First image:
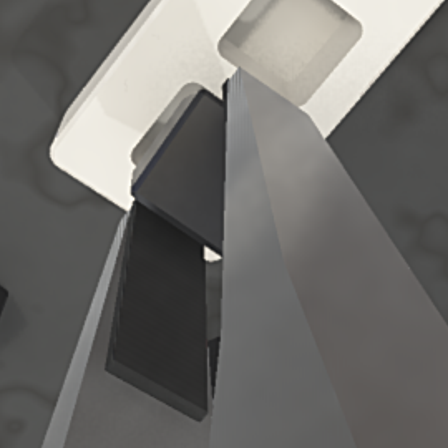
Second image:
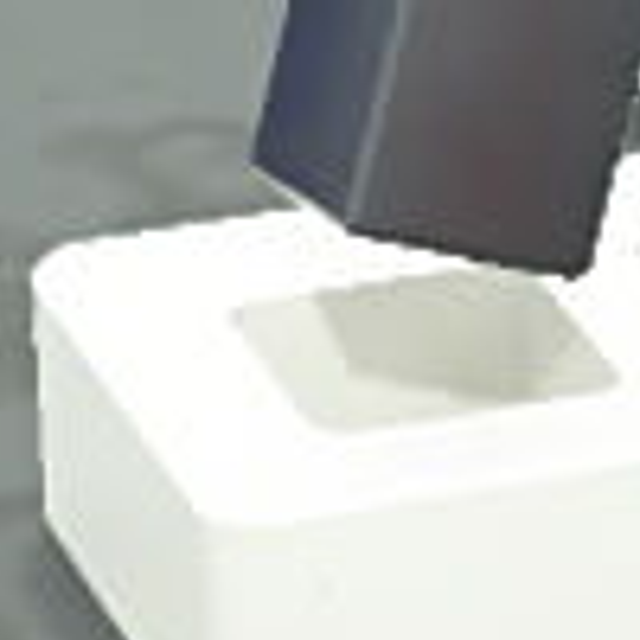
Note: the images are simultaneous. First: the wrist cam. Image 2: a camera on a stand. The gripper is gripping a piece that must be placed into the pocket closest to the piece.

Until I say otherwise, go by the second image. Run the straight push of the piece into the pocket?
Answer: Not yet. Swing the piece's tail end 16 degrees left and 16 degrees towards the camera, pivoting on its tip. Then guide it straight in.
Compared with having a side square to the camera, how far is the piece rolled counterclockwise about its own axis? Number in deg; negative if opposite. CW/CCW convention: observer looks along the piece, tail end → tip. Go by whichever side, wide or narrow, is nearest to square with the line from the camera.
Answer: 24
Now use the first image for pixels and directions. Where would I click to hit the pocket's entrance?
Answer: [200, 148]
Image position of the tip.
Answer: [197, 161]
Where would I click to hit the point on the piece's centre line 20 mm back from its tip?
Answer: [207, 168]
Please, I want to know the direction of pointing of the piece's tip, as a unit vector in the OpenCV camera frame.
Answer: [-0.14, 0.05, 0.99]
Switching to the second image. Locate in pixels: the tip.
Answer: [416, 230]
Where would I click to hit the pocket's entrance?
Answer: [422, 345]
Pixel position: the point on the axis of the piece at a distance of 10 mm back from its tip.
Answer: [460, 57]
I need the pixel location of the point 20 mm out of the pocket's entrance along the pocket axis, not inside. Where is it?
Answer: [416, 16]
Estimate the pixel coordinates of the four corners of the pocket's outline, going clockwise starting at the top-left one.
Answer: [215, 304], [521, 255], [634, 387], [318, 440]
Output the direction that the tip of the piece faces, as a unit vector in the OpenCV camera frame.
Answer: [-0.26, 0.92, 0.31]
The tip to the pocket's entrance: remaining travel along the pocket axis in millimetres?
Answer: 6.8 mm
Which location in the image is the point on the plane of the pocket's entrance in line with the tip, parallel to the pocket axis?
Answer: [418, 339]
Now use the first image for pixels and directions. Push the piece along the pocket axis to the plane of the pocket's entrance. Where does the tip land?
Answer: [197, 145]
